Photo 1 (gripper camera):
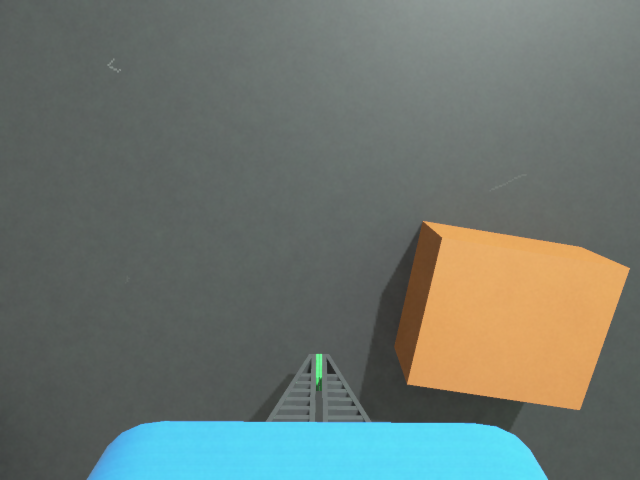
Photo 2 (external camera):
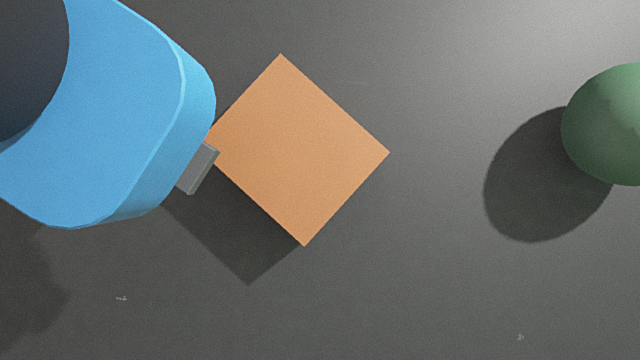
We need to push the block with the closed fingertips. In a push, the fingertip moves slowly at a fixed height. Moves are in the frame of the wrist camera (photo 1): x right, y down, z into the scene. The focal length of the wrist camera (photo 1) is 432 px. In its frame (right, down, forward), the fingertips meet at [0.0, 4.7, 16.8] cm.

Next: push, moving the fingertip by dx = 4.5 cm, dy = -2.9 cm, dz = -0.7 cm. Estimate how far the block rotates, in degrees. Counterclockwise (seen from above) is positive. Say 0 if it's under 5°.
-13
